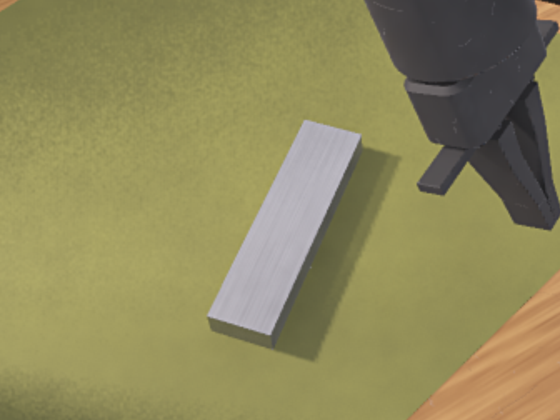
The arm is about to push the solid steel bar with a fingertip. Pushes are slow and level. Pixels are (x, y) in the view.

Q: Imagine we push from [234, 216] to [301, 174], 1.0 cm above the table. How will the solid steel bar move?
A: It slides, and turns clockwise by about 15° (seen from above).
